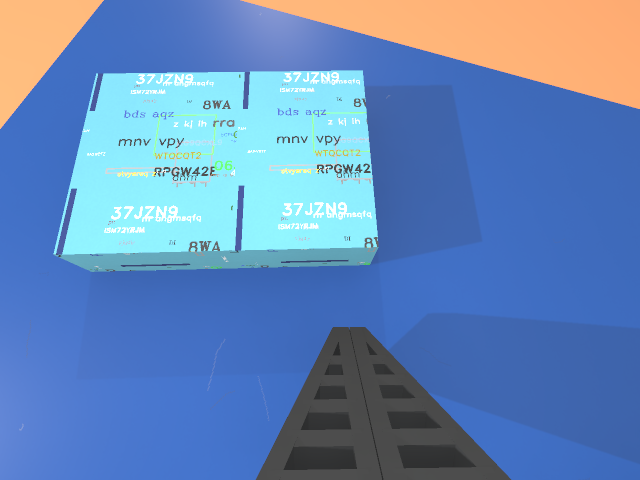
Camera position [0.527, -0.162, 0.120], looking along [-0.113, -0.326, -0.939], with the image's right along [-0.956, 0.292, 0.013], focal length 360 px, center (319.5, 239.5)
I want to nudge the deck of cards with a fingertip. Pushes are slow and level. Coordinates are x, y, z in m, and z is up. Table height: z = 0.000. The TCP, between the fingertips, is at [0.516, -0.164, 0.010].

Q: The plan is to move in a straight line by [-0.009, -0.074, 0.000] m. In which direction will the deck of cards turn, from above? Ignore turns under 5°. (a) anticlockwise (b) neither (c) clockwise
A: a

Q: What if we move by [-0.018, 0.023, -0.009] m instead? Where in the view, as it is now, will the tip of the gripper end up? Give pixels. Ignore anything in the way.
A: [427, 411]
